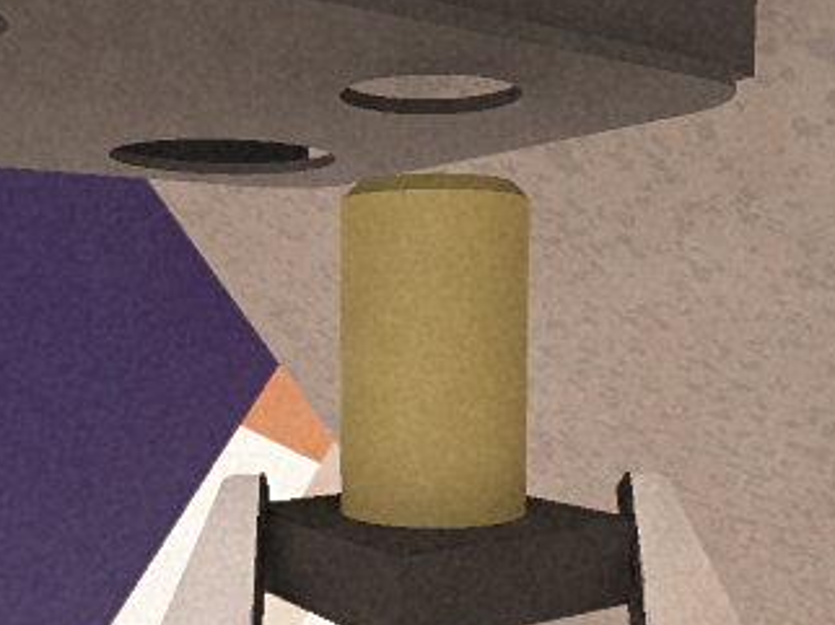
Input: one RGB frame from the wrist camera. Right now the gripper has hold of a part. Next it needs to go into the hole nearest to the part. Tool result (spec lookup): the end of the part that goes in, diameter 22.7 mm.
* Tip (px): [434, 184]
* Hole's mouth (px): [430, 96]
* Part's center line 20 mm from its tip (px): [433, 352]
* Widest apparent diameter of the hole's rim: 182 px
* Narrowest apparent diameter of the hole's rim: 40 px
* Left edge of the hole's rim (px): [340, 97]
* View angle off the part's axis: 83°
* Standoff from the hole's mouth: 12 mm
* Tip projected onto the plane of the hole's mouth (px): [434, 82]
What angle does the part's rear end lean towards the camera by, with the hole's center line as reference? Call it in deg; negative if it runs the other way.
0
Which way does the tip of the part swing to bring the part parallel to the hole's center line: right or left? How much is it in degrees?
0°
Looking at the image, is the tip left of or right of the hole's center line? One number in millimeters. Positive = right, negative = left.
0
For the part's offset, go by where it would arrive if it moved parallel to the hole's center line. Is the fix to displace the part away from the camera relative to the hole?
Yes
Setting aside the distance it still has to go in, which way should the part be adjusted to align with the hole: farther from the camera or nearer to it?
Farther
